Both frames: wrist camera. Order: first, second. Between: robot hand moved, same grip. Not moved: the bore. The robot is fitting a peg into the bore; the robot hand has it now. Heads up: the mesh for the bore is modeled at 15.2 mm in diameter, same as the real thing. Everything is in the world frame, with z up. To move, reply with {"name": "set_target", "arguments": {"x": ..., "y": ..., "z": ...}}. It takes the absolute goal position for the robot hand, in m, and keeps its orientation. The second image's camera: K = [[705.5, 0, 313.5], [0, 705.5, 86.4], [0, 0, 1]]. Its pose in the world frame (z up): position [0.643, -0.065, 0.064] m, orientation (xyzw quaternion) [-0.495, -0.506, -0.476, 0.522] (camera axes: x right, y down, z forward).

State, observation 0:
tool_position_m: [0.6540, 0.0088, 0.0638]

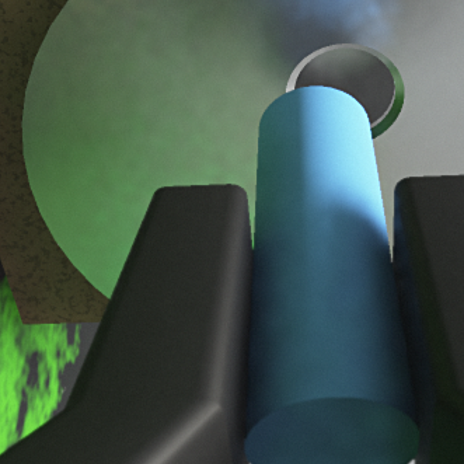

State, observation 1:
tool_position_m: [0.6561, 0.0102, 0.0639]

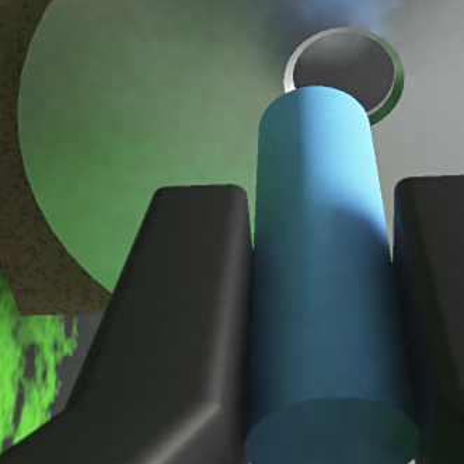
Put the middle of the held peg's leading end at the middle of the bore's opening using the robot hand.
{"name": "set_target", "arguments": {"x": 0.6490, "y": 0.0200, "z": 0.0685}}
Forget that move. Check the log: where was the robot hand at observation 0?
[0.6540, 0.0088, 0.0638]
